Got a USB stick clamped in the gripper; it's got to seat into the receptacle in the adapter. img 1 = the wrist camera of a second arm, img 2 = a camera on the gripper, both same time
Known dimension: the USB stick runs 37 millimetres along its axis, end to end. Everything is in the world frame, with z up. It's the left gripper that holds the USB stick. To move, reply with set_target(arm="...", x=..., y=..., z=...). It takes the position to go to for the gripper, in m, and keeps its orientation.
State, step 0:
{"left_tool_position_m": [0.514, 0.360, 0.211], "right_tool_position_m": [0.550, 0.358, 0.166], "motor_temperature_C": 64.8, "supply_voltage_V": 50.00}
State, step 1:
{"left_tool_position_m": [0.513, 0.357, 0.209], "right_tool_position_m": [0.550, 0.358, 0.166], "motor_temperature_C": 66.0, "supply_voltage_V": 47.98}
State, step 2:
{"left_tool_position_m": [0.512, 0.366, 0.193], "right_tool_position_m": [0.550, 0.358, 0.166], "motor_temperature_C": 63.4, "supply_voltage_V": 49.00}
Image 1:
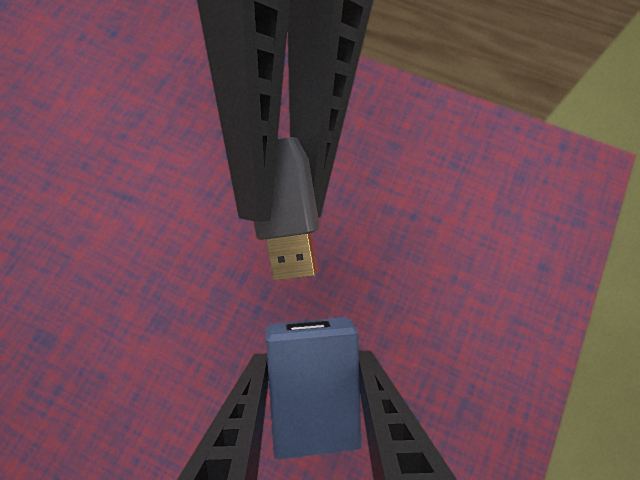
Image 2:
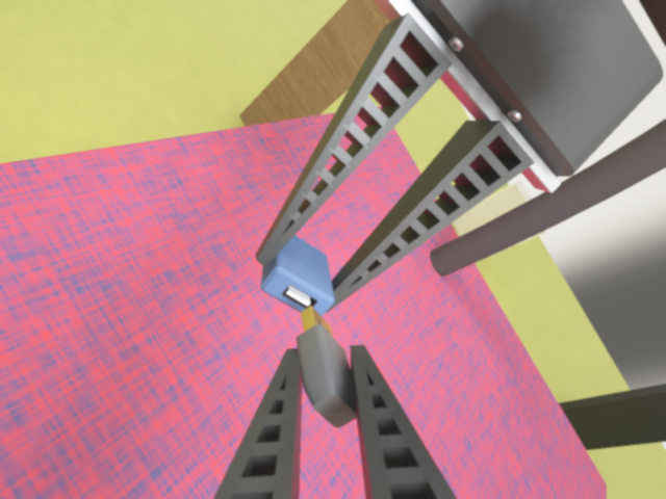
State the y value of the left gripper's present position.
0.366
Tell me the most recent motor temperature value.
63.4 C
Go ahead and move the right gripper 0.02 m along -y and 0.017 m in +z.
set_target(arm="right", x=0.550, y=0.338, z=0.183)
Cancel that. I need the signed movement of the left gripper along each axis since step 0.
[-0.002, 0.006, -0.018]
